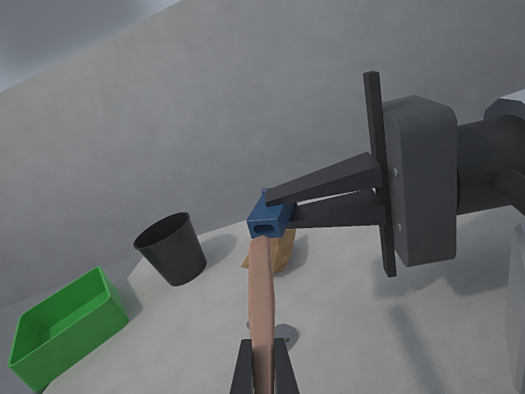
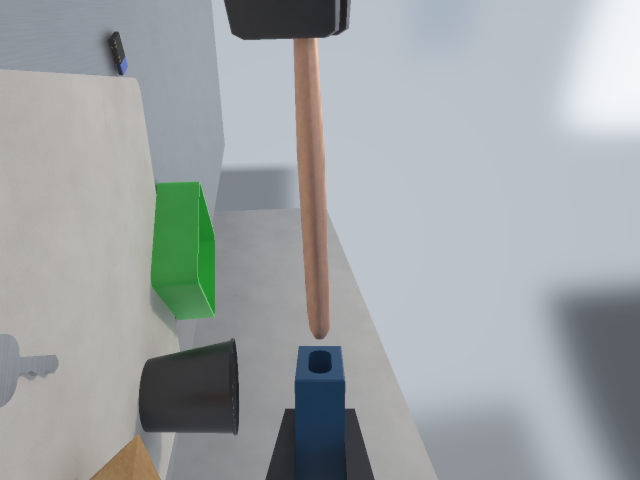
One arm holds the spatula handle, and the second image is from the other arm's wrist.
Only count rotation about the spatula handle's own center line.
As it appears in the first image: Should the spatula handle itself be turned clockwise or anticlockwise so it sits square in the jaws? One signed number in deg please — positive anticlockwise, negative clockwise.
-20

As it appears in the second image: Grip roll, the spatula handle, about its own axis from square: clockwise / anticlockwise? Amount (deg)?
anticlockwise, 20 degrees

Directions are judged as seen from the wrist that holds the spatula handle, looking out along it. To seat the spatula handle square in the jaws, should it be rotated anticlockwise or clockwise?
clockwise

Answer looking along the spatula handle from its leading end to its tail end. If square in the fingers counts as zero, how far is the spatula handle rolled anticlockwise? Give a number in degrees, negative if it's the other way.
-20

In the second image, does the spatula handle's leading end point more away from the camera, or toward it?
away
